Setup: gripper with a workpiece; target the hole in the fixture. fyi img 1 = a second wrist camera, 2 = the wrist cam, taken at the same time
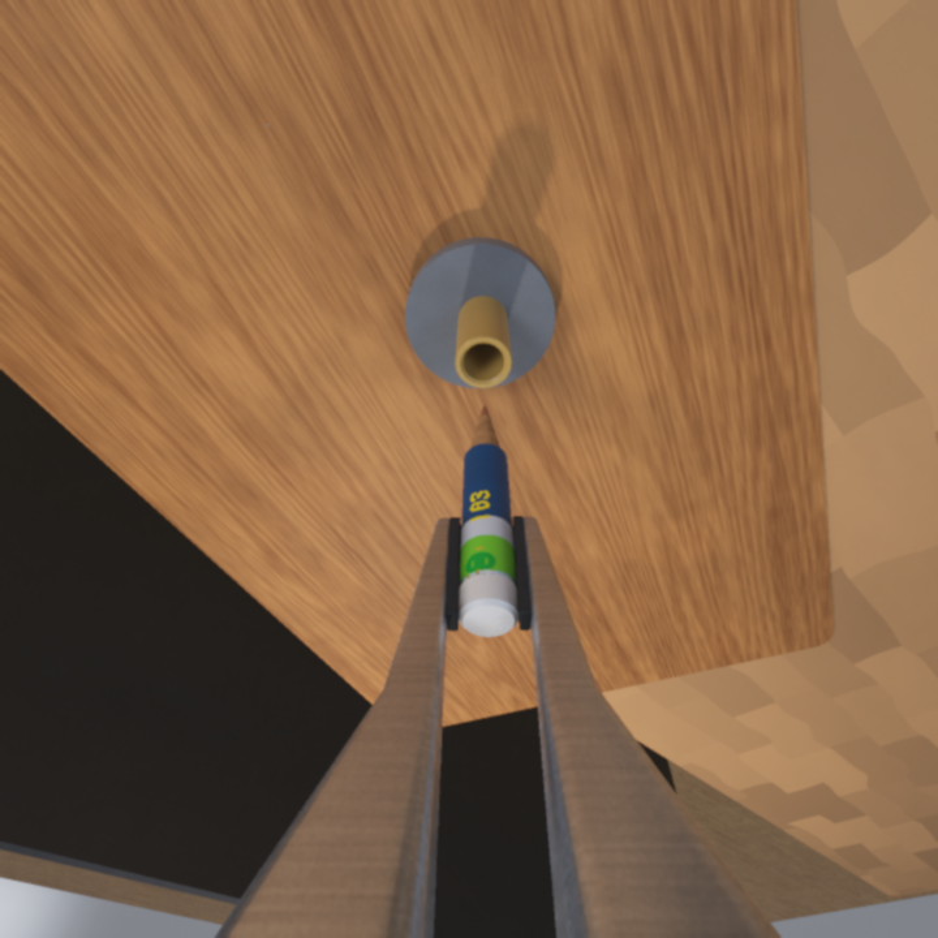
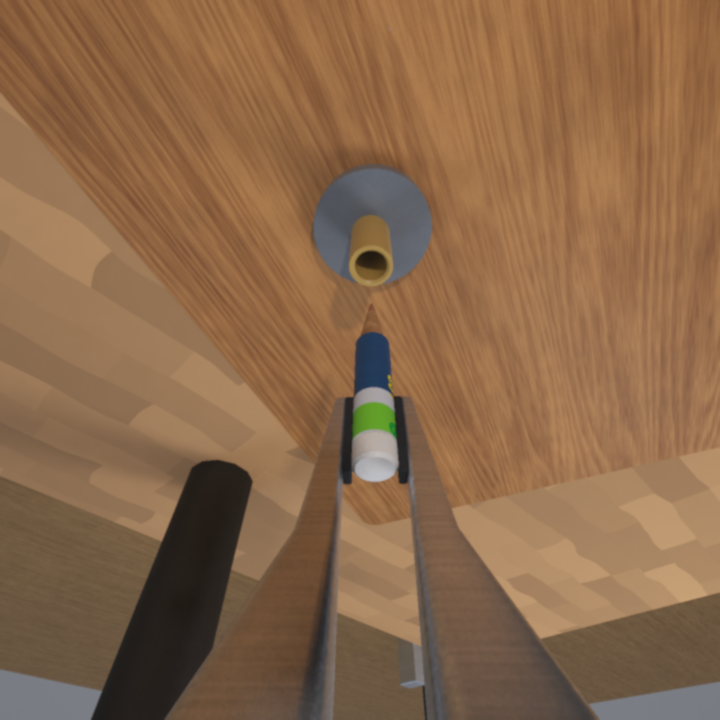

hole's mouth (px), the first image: (483, 363)
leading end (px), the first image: (484, 407)
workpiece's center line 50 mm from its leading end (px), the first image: (486, 503)
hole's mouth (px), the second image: (370, 266)
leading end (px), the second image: (371, 304)
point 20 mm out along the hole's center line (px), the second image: (371, 285)
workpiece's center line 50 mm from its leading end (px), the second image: (373, 378)
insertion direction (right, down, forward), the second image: [0.01, -0.62, 0.78]
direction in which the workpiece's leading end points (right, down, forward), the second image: [0.01, -0.62, 0.78]
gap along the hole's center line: 35.2 mm
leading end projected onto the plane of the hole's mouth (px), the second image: (370, 269)
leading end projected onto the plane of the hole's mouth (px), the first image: (483, 360)
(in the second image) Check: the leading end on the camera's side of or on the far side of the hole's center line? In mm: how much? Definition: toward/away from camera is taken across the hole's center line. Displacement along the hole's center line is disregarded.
far side, 1.3 mm
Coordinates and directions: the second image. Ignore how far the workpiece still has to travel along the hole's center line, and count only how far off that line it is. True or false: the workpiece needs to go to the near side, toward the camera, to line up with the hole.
True
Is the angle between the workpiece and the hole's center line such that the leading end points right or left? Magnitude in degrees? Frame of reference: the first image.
0°
